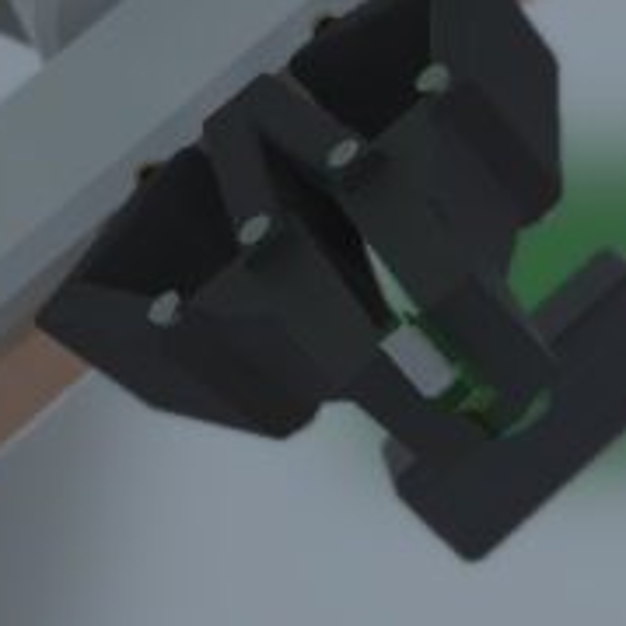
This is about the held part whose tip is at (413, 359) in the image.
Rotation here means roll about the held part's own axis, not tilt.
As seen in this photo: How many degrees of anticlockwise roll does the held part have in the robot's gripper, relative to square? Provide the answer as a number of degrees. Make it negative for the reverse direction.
0

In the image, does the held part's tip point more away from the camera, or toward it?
Toward
